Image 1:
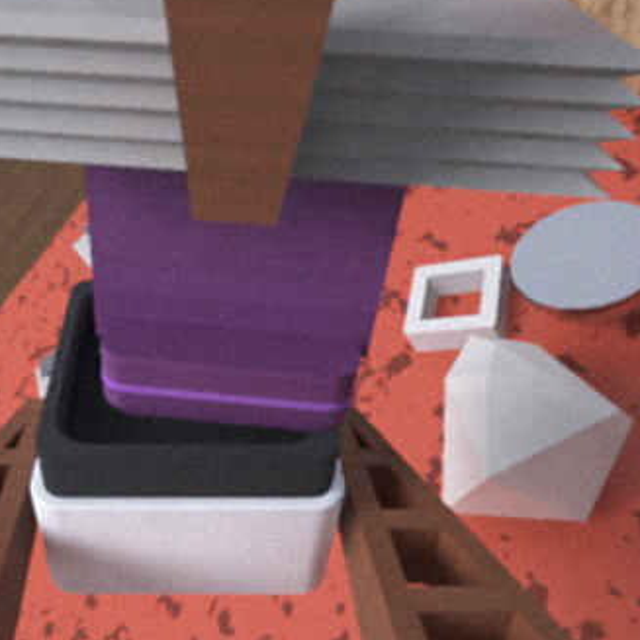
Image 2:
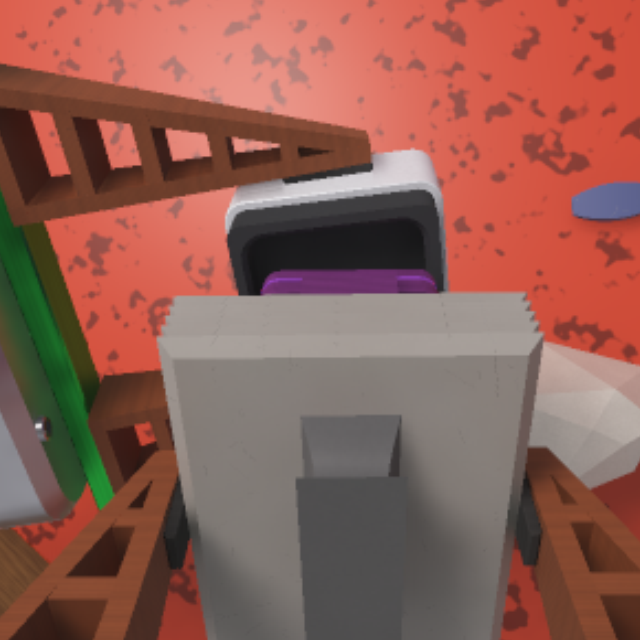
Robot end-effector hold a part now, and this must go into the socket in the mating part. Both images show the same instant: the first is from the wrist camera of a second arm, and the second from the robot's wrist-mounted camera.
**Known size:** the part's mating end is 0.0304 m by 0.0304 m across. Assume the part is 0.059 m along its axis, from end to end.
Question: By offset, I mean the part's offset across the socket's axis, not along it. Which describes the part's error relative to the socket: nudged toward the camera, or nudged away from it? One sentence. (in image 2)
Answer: It's nudged away from the camera.
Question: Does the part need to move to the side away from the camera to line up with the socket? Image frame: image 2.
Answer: No
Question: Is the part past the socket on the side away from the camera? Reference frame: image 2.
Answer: Yes
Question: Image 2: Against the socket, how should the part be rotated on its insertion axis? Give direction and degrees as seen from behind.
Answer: Anticlockwise 6.6°
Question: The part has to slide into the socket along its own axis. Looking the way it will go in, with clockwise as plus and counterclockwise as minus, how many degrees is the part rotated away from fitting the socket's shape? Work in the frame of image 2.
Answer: +6.6°
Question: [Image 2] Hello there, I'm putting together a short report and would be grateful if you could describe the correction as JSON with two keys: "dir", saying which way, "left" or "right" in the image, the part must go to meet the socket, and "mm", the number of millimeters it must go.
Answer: {"dir": "left", "mm": 1}
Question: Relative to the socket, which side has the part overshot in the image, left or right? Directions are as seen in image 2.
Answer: Right
